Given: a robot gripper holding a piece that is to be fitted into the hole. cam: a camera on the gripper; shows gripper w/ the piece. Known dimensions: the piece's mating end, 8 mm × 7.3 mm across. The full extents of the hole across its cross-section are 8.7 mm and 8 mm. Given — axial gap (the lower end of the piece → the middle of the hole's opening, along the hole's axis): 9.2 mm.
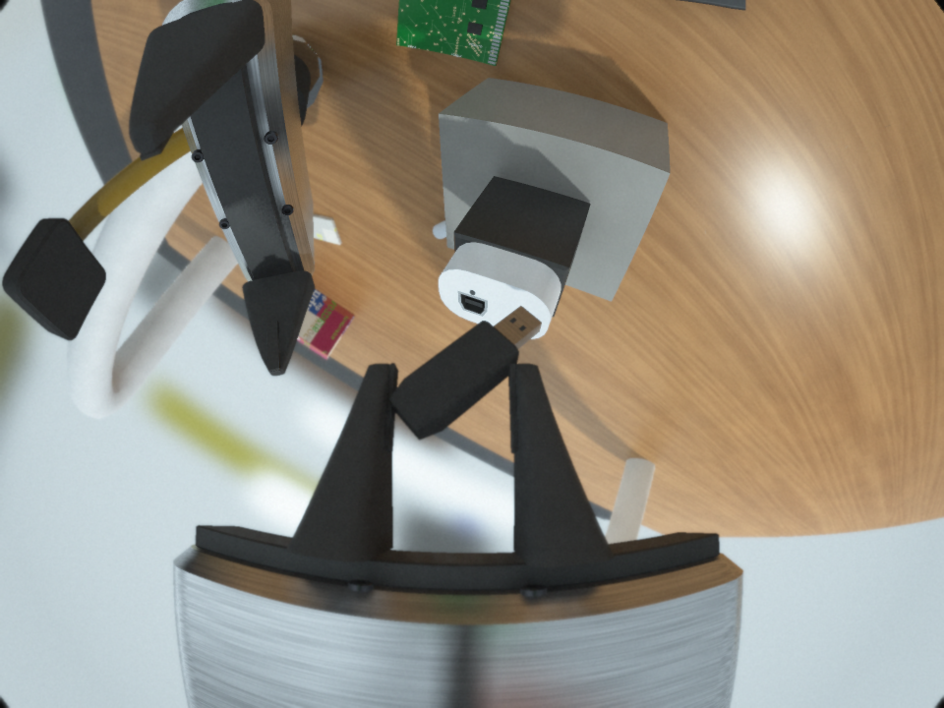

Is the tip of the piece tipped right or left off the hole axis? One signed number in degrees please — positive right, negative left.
+24.8
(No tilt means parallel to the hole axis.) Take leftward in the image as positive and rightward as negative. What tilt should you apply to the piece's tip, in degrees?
24.8°
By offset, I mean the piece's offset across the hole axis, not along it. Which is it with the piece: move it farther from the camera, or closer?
Move it farther from the camera, 18.8 mm.
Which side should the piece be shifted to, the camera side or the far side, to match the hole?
The far side, 18.8 mm.
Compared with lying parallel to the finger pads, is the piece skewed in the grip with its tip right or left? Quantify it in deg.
right, 47.9 degrees
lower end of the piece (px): (530, 321)
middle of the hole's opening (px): (472, 304)
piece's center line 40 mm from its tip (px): (418, 408)
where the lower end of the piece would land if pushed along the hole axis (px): (539, 298)
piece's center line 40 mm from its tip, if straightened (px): (476, 450)
